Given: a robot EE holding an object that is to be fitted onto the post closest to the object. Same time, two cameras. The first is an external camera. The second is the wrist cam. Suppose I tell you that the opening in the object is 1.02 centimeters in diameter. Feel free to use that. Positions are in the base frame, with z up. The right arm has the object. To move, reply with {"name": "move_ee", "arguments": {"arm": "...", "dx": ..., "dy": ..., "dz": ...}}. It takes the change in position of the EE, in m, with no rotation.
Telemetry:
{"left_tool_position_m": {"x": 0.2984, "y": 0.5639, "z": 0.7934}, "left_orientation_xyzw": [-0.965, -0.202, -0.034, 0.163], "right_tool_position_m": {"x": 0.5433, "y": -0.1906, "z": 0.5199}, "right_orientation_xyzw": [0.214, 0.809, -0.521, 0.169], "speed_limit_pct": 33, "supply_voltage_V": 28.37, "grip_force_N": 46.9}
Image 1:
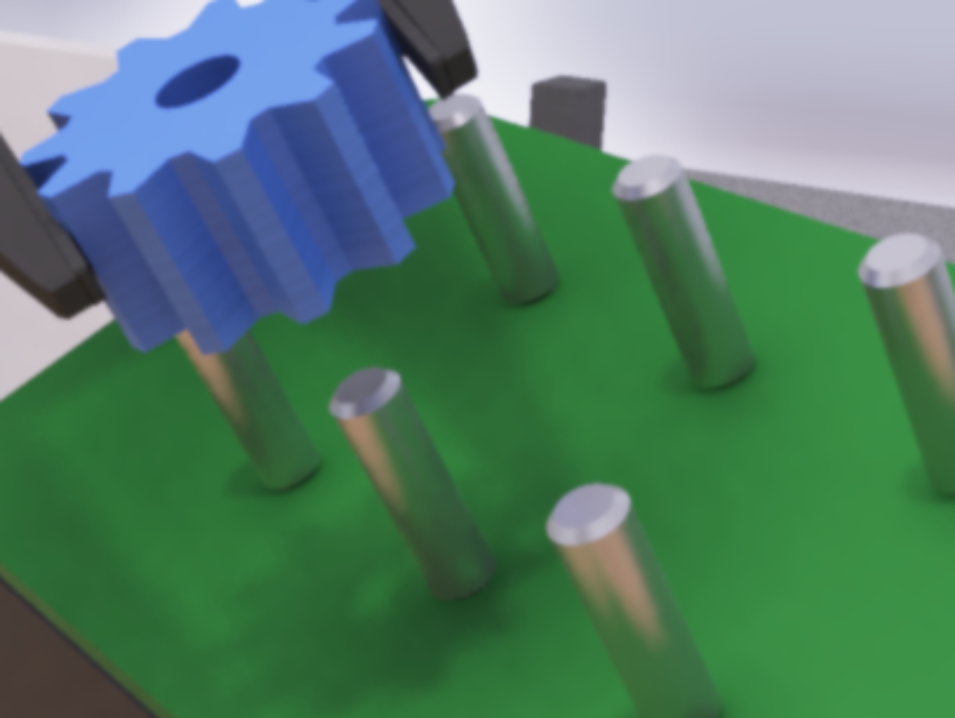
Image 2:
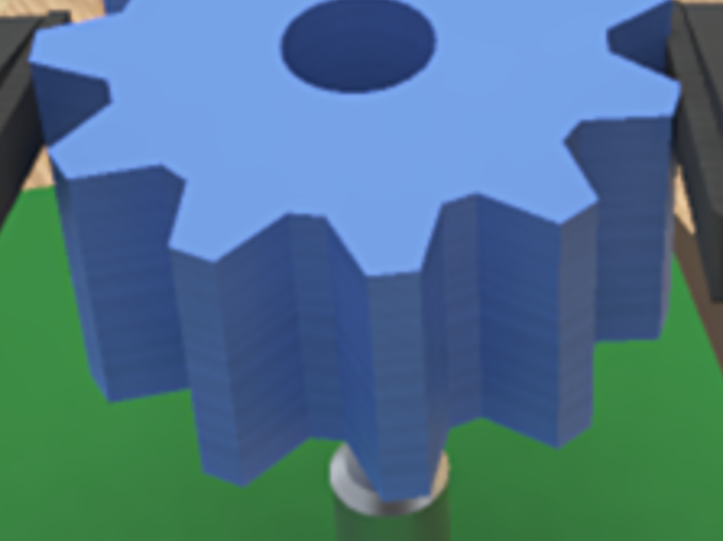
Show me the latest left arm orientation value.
[-0.965, -0.202, -0.034, 0.163]

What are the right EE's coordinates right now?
{"x": 0.5433, "y": -0.1906, "z": 0.5199}
